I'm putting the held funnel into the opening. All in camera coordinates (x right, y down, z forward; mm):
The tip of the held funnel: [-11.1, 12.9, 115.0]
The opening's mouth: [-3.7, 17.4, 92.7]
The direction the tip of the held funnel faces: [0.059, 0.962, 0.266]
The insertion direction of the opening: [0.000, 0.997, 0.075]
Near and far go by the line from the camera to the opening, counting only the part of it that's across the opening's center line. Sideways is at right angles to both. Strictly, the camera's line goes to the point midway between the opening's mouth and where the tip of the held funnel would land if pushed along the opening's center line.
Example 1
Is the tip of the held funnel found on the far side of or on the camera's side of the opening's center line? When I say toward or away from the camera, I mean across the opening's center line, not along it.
Far side
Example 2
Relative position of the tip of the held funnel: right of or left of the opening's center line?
Left
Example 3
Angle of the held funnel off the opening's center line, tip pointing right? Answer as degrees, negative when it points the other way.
4
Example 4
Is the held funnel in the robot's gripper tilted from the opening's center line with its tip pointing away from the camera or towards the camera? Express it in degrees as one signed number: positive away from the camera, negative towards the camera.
11
